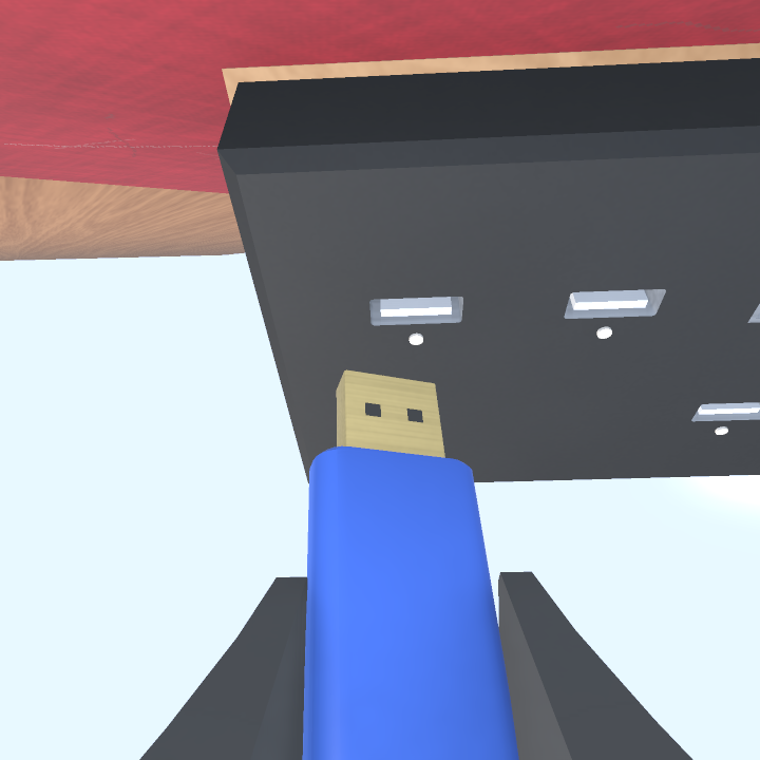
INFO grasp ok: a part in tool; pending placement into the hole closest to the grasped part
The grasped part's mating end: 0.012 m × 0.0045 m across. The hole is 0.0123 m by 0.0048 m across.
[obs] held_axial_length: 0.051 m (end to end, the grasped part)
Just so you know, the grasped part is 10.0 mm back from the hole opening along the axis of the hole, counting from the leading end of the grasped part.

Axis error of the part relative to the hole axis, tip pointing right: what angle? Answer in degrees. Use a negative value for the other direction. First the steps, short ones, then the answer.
Tip at [385, 386]
30 mm back along its center line: [403, 632]
If it were straight, that would be at [389, 630]
The difference has a component of 14.0 px right
At about 10.4 px/mm, that's 14.0 / 10.4 = 1.3 mm
Its back end leans asin(1.3 / 30) = 2° that way, so its tip points left
So: -2

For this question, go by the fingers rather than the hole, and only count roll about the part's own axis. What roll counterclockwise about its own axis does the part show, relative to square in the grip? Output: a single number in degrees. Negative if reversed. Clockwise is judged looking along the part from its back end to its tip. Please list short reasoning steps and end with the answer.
Across its tip, its midline runs from [340, 379] to [429, 392]
Square in the fingers, that would run from [338, 389] to [432, 382]
So it's rolled about 20° clockwise
So: -20

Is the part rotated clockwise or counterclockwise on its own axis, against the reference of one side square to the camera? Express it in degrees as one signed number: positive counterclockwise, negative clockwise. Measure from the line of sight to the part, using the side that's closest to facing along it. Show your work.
Across its tip, its midline runs from [340, 379] to [429, 392]
Square to the camera, that would run from [338, 389] to [432, 382]
So it's rolled about 20° clockwise
So: -20

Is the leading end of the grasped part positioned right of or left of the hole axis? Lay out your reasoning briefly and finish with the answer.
Tip at [385, 386], hole at [416, 311]
Gap along the axis ≈ 10.0 mm
Pushed straight in, it lands at [384, 329]
Its miss has a component of 32.3 px left
Scale that way ≈ 7.34 px/mm
Offset = 32.3 / 7.34 = 4.4 mm
So: left

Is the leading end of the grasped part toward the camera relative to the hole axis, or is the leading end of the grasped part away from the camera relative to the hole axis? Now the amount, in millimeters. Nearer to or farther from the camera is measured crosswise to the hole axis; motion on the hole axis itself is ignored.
away, 3.3 mm

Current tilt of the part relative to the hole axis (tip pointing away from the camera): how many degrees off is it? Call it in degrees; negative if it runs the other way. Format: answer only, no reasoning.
-1

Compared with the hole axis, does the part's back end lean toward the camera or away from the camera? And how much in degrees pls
away, 1 degree

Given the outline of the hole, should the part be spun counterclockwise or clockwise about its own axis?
counterclockwise

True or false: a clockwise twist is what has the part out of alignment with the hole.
True

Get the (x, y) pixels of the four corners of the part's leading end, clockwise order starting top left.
[344, 368], [435, 382], [423, 402], [335, 389]

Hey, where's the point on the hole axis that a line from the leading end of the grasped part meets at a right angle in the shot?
[420, 367]
